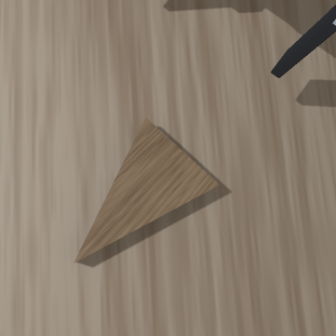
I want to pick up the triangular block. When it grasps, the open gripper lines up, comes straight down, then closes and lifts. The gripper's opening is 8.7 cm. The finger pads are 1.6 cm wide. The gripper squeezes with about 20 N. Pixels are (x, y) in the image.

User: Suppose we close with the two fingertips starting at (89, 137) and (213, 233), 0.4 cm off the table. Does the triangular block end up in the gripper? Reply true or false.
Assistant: true
